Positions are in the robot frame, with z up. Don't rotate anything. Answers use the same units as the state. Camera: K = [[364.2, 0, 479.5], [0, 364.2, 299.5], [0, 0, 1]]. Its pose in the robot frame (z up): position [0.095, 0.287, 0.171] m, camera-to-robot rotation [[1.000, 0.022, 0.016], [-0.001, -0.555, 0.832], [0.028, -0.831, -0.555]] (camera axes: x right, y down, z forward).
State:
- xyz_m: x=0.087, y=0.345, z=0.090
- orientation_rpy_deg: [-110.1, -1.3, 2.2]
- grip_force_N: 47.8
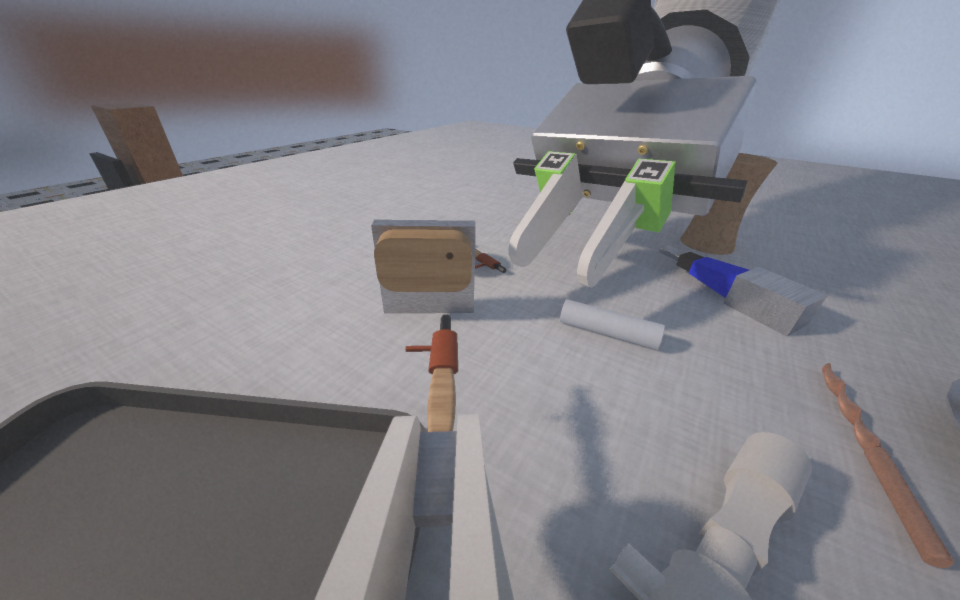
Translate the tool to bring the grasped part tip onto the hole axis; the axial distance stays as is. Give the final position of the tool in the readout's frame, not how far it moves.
x=0.087, y=0.345, z=0.090
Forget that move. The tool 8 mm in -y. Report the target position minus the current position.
x=0.000, y=-0.008, z=0.000
